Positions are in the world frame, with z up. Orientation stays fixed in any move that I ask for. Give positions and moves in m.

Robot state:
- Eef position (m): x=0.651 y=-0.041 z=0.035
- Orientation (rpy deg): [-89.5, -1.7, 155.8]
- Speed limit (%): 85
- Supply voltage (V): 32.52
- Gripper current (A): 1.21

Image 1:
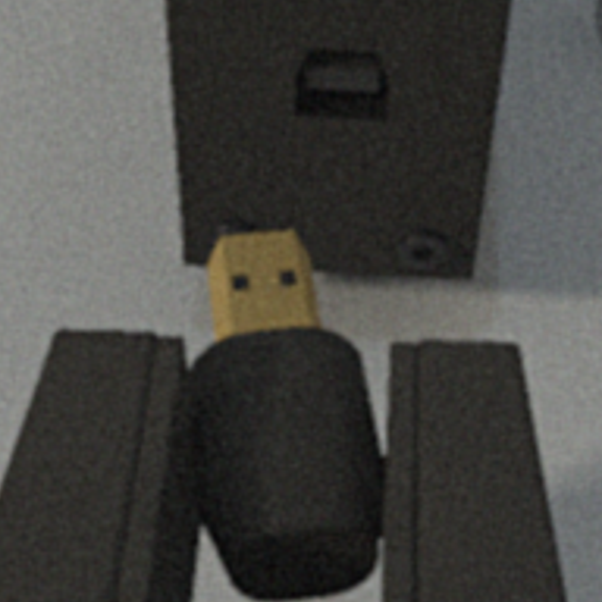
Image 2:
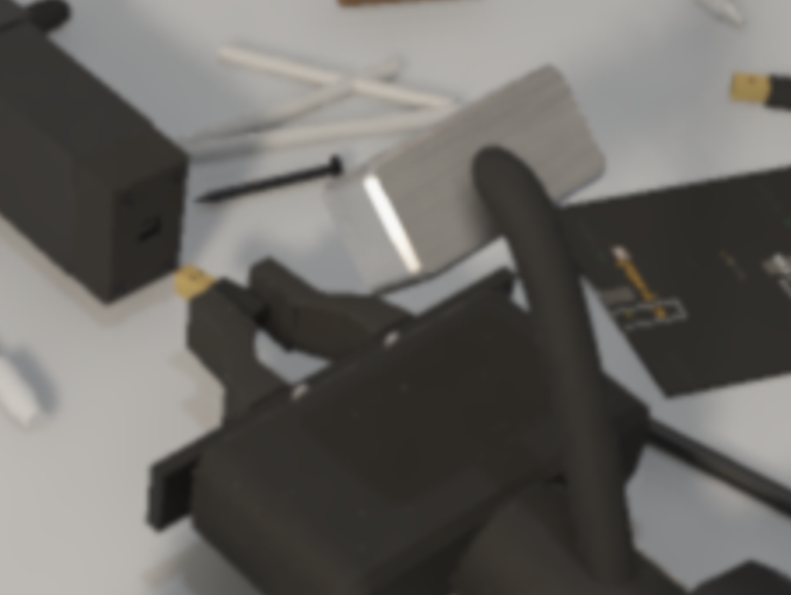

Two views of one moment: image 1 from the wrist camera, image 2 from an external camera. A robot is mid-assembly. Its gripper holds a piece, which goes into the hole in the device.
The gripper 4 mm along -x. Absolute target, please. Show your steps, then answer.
Now at x=0.651 y=-0.041 z=0.035
Move by x=-0.004 y=0.000 z=0.000
x: 0.651 - 0.004 = 0.647
y: -0.041 + 0.000 = -0.041
z: 0.035 + 0.000 = 0.035
Final answer: x=0.647 y=-0.041 z=0.035
